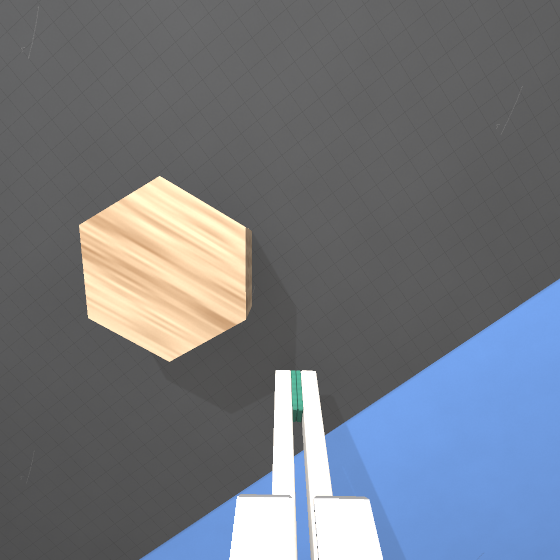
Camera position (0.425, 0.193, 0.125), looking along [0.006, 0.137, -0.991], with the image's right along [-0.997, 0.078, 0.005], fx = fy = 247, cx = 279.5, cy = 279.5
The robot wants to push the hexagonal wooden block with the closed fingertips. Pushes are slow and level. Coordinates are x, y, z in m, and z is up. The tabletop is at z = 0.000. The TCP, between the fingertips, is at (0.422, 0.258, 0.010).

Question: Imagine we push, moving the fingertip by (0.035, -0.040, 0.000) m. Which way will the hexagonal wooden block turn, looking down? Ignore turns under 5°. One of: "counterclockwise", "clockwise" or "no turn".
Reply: no turn

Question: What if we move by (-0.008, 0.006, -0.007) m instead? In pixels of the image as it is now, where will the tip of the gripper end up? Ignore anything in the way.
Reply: (311, 379)
